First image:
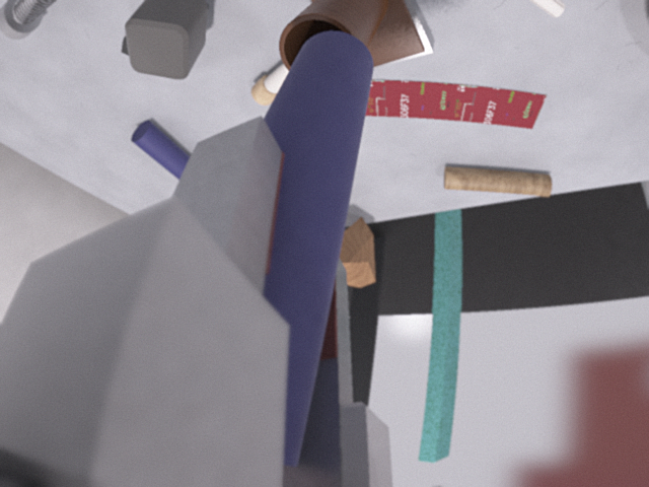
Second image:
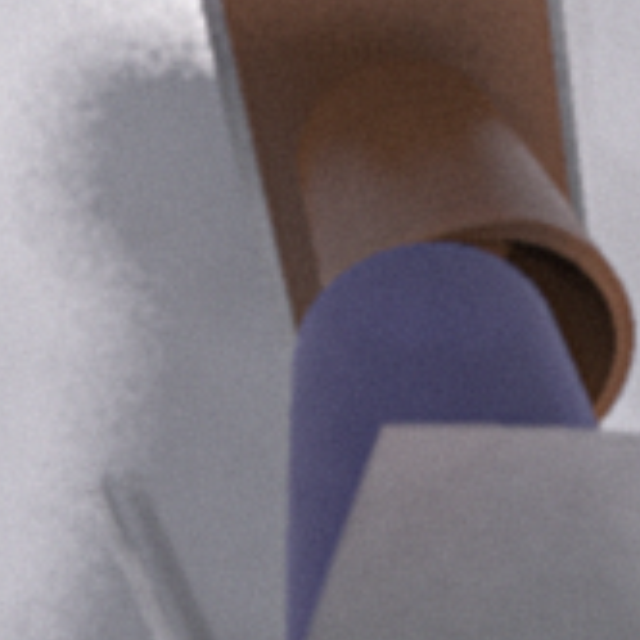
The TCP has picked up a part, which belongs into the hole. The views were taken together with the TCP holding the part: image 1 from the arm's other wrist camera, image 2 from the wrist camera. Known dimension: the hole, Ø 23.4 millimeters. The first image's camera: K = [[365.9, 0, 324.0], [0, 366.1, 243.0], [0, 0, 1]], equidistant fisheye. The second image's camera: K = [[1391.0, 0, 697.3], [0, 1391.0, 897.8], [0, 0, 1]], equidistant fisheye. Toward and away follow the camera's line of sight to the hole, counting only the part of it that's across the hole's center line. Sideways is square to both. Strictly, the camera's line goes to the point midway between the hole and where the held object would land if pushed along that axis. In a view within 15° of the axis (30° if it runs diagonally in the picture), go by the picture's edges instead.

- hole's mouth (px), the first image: (317, 52)
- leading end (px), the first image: (335, 65)
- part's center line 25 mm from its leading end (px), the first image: (319, 109)
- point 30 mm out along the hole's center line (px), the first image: (284, 97)
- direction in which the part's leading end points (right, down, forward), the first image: [0.18, -0.81, 0.56]
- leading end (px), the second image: (426, 369)
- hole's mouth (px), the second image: (493, 356)
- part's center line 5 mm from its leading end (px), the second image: (430, 391)
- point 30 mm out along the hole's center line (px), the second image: (568, 522)
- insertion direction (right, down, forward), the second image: [-0.30, -0.72, 0.63]
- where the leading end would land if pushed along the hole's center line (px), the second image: (414, 335)
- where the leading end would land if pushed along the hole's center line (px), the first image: (341, 55)
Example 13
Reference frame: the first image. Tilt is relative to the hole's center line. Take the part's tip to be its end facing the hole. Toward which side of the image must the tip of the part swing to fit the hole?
Right
